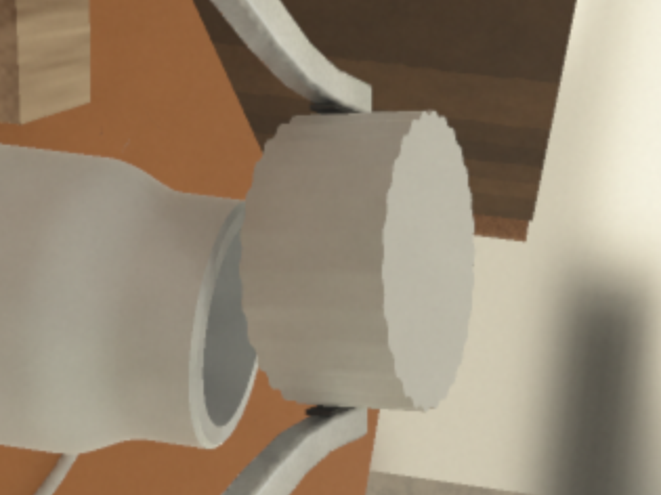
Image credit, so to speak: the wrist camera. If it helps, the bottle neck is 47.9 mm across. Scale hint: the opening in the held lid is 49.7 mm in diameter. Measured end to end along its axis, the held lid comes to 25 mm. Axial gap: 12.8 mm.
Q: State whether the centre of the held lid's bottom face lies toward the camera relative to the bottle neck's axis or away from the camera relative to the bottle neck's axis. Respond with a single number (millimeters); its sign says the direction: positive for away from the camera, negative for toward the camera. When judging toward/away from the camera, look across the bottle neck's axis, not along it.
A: -2
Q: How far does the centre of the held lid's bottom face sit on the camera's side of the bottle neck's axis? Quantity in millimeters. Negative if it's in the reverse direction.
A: 2
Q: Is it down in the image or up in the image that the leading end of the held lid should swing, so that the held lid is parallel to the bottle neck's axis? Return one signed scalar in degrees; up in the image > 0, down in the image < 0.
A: 6
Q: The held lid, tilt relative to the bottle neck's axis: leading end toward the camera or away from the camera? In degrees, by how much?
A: Away, 14 degrees
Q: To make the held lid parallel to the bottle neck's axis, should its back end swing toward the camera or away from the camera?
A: Away
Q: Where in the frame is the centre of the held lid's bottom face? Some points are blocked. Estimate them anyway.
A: [310, 259]
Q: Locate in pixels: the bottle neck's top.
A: [237, 324]
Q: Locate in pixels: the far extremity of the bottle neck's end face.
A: [266, 324]
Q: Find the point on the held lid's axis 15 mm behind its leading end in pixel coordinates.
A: [384, 260]
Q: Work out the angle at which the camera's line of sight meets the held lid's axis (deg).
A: 65 degrees
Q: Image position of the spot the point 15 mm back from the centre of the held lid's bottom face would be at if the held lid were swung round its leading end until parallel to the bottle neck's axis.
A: [388, 269]
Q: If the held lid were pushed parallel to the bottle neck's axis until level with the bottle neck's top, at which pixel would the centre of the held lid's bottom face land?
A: [245, 250]
